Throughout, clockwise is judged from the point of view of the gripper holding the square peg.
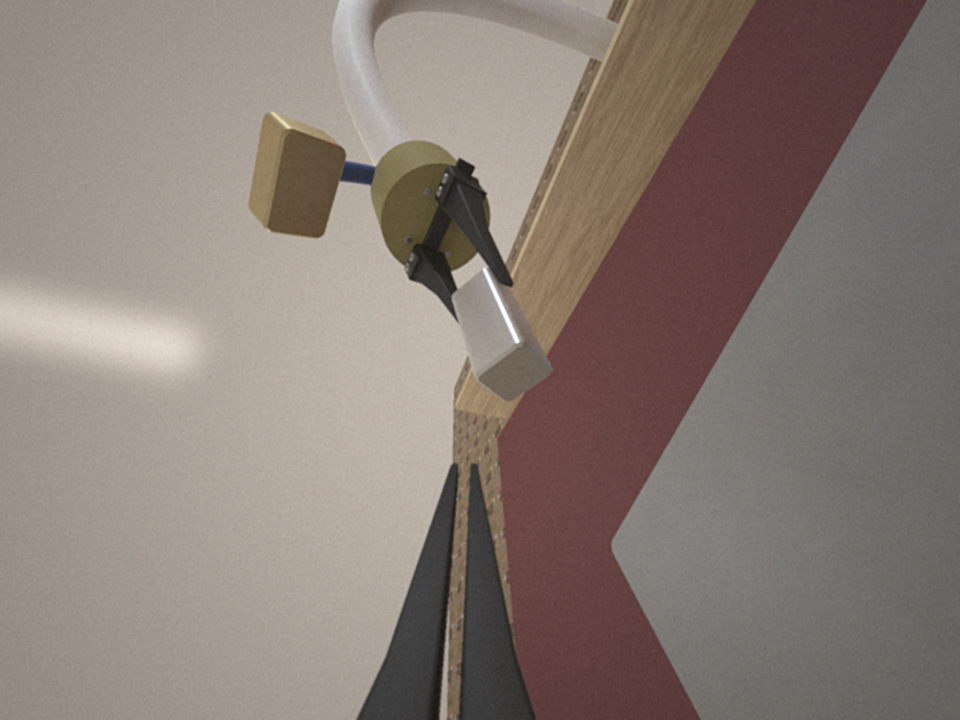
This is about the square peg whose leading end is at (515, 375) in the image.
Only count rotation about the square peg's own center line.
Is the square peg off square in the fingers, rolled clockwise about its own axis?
No
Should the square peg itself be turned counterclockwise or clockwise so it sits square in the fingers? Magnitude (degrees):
23° clockwise
